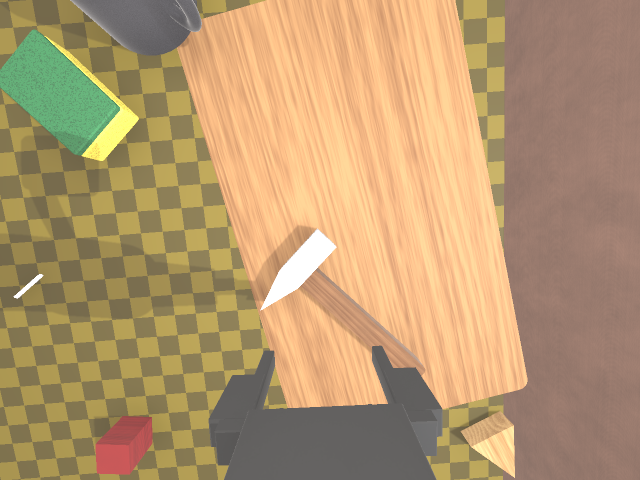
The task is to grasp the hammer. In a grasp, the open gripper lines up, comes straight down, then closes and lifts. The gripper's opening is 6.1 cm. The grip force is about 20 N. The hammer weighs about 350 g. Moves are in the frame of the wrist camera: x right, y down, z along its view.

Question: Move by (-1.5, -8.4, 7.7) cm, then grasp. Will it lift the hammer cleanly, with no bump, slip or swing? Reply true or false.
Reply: false

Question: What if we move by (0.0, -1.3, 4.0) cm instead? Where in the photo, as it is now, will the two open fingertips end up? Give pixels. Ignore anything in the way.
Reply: (284, 316) and (360, 313)

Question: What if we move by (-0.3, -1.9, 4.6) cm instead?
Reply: (282, 306) and (356, 303)
